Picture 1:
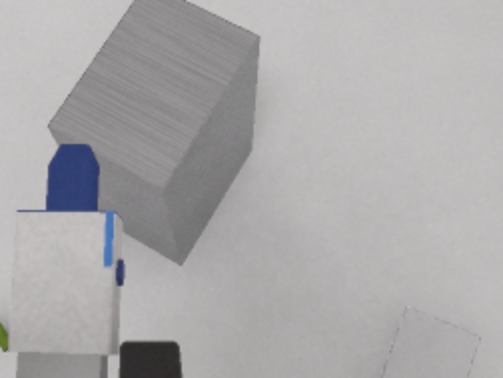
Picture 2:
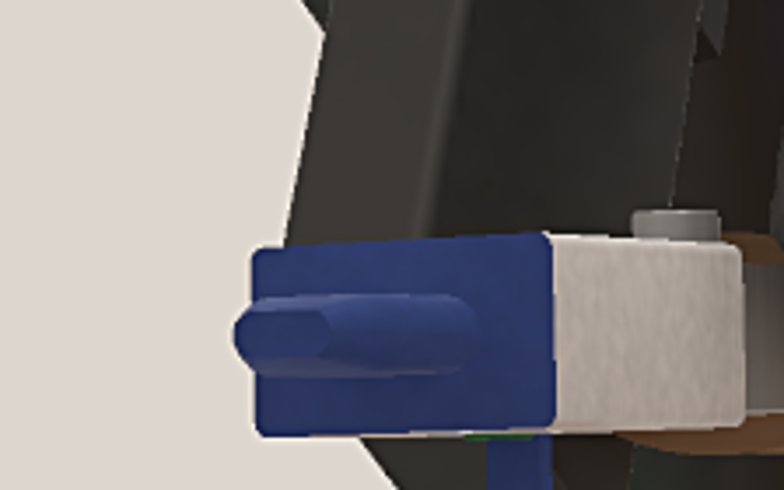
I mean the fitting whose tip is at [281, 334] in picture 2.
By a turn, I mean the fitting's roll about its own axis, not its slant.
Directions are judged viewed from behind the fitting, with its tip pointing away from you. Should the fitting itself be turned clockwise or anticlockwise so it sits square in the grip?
Clockwise

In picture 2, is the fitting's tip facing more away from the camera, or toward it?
Toward

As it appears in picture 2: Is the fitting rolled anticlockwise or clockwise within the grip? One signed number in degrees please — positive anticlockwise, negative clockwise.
-7
